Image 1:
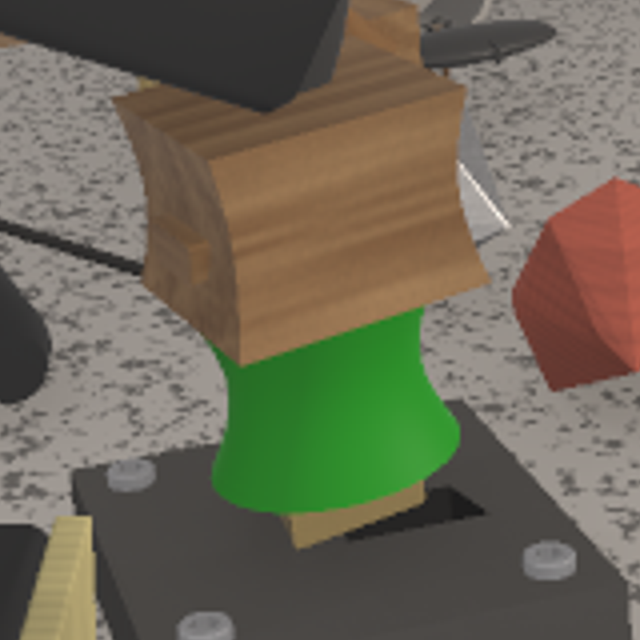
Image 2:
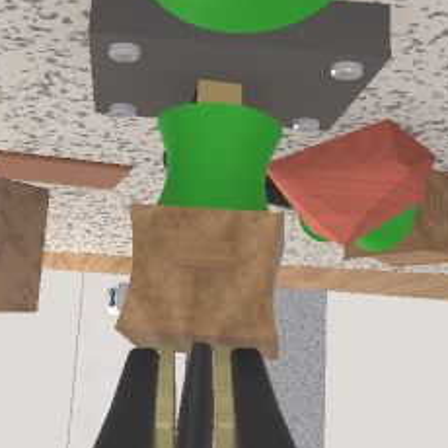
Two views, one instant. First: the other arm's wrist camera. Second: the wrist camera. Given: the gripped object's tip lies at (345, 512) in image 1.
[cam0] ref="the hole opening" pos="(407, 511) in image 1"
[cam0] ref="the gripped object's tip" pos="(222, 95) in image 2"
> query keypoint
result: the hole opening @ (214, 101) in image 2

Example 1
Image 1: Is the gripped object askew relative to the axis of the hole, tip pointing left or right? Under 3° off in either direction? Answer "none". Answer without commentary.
right

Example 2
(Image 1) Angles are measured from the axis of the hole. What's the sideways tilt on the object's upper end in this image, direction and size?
Left, 4°

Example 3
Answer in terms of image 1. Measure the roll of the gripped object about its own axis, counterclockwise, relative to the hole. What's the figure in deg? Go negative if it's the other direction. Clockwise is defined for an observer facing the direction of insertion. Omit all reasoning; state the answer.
+10

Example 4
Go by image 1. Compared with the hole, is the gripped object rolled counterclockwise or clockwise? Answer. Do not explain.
counterclockwise

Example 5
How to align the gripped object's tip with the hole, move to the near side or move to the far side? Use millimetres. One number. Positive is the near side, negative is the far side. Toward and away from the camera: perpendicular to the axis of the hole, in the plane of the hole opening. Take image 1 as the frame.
-0.6

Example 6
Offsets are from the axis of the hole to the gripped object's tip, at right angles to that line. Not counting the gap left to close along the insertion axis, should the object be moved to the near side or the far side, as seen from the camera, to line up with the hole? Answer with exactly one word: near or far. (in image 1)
far

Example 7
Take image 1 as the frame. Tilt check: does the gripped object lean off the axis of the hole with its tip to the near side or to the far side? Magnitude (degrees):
3° to the far side

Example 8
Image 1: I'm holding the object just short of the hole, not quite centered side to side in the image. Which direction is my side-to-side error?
Leftward.
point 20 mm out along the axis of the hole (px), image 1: (394, 317)
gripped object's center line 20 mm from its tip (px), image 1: (317, 322)
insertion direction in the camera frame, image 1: [0.06, 0.98, 0.20]
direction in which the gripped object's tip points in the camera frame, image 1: [0.13, 0.96, 0.25]
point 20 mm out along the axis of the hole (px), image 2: (208, 209)
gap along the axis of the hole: 0.7 mm
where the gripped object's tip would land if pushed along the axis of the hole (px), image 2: (222, 91)
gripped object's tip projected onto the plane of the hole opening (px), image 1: (345, 519)

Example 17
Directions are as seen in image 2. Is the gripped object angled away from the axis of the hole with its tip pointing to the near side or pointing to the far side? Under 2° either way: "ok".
far side

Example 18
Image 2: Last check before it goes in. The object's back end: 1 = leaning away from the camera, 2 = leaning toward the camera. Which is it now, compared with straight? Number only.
2

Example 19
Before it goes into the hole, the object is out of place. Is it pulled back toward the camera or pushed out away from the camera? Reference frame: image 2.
Pulled back

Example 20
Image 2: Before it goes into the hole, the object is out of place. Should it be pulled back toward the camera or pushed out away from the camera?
Pushed out
